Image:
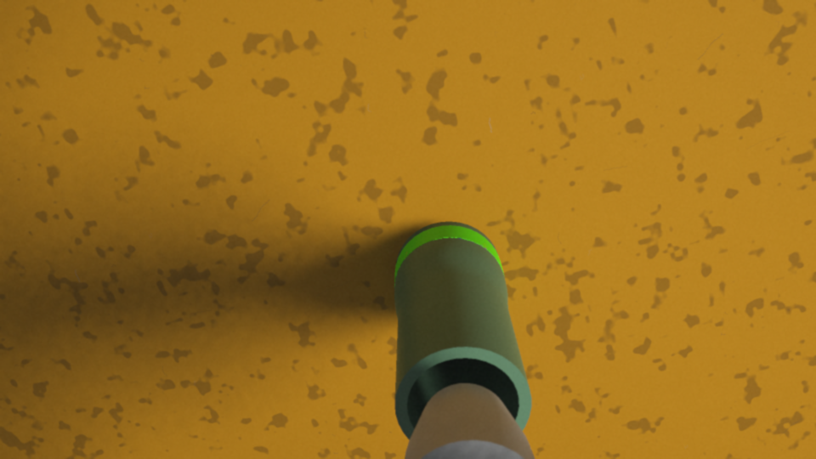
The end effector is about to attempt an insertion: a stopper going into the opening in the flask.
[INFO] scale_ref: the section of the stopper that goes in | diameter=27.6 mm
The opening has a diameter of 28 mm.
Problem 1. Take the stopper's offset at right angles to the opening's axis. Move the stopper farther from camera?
No
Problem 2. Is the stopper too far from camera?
Yes
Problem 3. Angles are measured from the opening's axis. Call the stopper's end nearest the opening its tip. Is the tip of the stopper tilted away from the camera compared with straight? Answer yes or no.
yes
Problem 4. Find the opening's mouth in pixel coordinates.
(463, 406)
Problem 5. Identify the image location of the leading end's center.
(465, 425)
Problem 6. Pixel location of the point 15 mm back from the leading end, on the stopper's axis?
(467, 453)
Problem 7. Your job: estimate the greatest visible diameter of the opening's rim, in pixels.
112 px
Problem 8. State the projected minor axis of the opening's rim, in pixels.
92 px
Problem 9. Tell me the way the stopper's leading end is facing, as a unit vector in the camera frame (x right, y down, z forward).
[0.04, -0.13, 0.99]
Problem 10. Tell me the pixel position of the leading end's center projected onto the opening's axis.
(464, 417)
